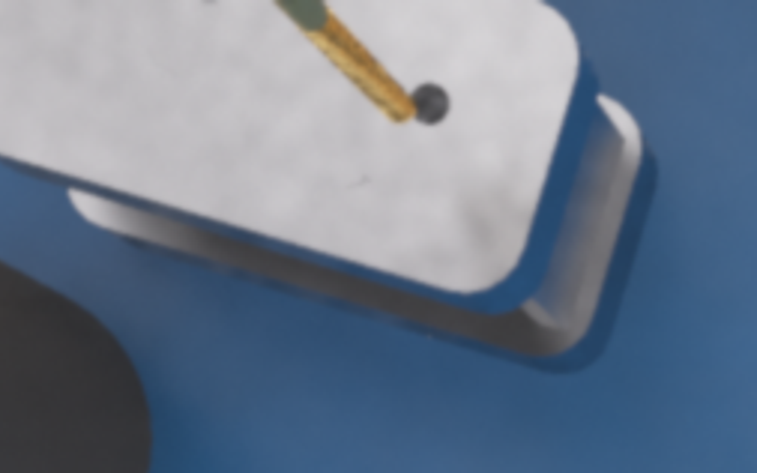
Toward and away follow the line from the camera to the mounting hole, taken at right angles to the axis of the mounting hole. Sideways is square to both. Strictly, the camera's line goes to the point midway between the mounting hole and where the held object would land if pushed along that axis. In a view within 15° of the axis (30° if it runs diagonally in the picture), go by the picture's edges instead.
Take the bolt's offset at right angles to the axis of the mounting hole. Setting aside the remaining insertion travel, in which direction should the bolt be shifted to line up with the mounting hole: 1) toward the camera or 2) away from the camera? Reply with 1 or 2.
2
